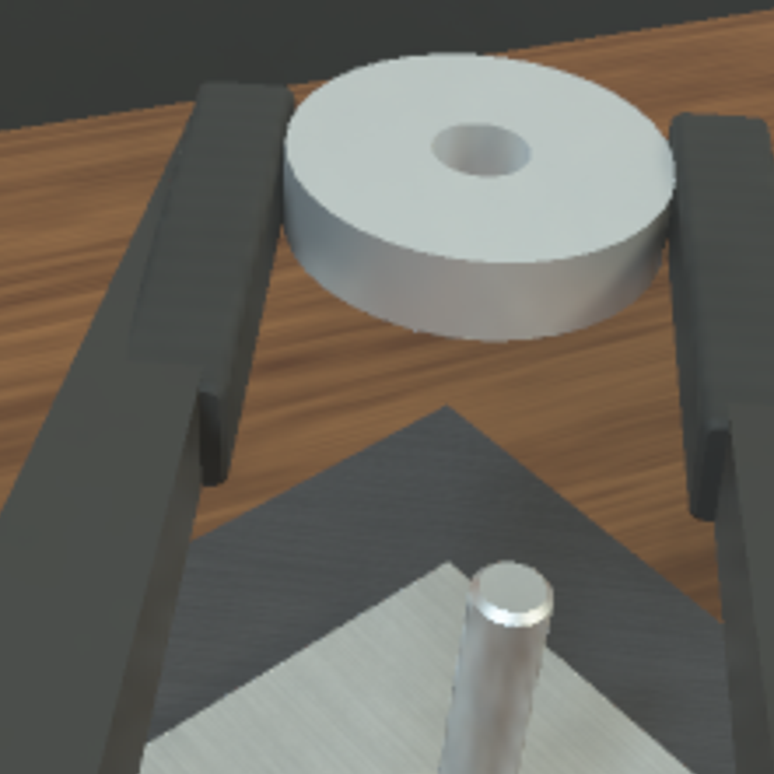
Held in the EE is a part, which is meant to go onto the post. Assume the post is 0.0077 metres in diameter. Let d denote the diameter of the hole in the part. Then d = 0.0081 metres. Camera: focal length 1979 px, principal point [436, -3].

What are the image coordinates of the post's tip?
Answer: [512, 587]

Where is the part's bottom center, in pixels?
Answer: [473, 225]

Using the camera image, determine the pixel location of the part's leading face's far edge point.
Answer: [493, 129]

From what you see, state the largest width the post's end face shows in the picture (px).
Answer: 68

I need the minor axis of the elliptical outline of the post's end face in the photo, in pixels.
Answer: 49

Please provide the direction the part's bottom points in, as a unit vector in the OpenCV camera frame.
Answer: [-0.08, 0.89, 0.46]

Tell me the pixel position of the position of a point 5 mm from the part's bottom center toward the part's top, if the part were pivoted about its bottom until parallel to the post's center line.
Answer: [480, 175]

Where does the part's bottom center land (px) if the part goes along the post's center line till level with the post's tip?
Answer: [422, 551]

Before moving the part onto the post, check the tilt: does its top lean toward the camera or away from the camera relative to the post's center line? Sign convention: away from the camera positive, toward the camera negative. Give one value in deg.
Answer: 1

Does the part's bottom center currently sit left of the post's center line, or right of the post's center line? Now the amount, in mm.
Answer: 9 mm left

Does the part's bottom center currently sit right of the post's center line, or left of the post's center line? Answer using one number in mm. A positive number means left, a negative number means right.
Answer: 9

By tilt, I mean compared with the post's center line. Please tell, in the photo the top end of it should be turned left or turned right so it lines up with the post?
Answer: right

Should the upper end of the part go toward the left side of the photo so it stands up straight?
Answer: No

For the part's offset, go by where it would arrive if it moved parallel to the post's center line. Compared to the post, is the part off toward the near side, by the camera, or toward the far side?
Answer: Toward the far side, 2 mm.

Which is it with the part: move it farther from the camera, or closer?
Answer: Move it closer to the camera, 2 mm.
